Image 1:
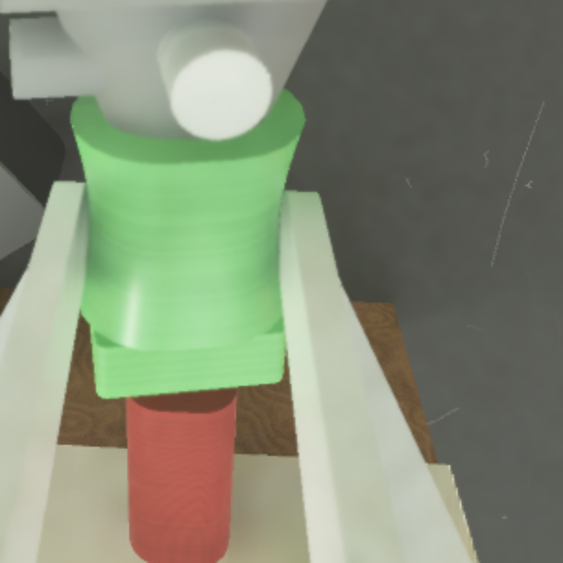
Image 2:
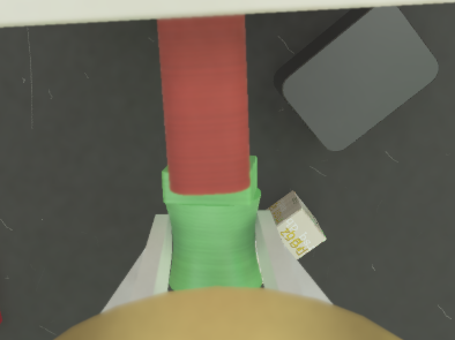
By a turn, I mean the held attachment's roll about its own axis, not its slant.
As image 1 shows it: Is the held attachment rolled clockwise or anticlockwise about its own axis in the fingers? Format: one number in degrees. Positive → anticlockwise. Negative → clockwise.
+11
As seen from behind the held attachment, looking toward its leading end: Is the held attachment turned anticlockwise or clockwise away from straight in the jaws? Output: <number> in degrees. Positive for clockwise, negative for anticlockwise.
-11
